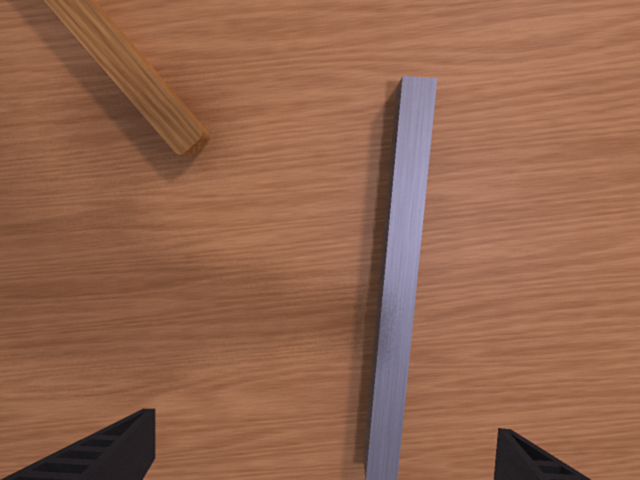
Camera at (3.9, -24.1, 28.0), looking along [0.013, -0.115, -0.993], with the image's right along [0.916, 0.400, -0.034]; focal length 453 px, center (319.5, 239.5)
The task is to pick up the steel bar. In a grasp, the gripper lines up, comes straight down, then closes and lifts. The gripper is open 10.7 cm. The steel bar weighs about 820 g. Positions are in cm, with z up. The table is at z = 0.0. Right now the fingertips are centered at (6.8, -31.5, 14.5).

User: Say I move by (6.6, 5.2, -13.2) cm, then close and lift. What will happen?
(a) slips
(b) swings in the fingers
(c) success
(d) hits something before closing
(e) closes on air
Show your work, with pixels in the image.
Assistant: Open fingertips: (376, 283) and (558, 292)
Their height above the table: 1.4 cm
Way in: clear.
The fingers overlap it by 1.0 cm from their tips.
Width at the pads: 1.8 cm
Once gripped, the pads press on it head-on.
Weight: about 820 g
Center of mass: (396, 287), 0.2 cm horizontally from the middle of where it's gripped
The pads can hold that.
Answer: c
